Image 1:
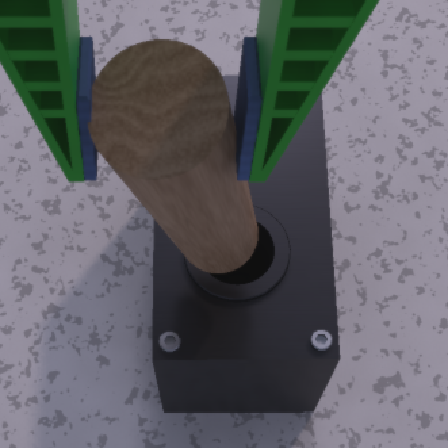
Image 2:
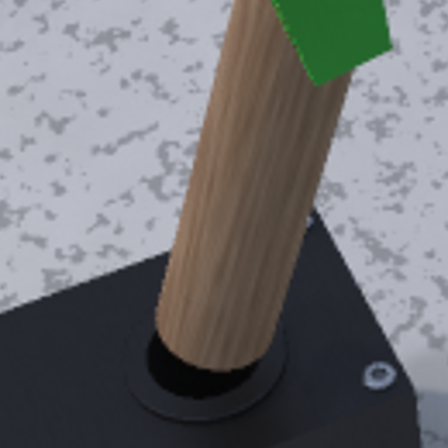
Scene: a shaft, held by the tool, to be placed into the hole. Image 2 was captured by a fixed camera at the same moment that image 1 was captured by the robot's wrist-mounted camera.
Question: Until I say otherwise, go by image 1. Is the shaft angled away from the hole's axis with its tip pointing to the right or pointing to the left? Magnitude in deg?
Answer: 4.9° right
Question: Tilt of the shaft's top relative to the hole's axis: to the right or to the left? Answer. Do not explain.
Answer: Left
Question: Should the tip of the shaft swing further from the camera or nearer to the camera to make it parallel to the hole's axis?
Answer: Nearer
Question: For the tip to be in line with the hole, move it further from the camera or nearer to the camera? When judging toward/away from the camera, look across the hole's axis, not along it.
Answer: Further
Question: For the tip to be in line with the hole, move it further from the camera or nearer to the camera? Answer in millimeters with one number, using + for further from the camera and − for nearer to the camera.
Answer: 2.6
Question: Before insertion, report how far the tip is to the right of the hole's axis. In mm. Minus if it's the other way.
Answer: -5.8
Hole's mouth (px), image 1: [237, 249]
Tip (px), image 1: [218, 234]
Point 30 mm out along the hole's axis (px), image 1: [240, 204]
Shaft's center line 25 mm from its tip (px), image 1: [210, 217]
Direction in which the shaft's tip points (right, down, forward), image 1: [0.17, 0.08, 0.98]
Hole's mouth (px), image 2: [204, 352]
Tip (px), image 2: [215, 322]
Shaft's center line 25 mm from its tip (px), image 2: [236, 245]
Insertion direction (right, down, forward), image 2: [-0.04, 0.63, 0.78]
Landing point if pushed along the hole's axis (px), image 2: [225, 369]
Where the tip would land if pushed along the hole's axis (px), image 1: [217, 256]
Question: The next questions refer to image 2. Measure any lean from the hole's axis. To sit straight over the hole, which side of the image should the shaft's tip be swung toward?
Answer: Right
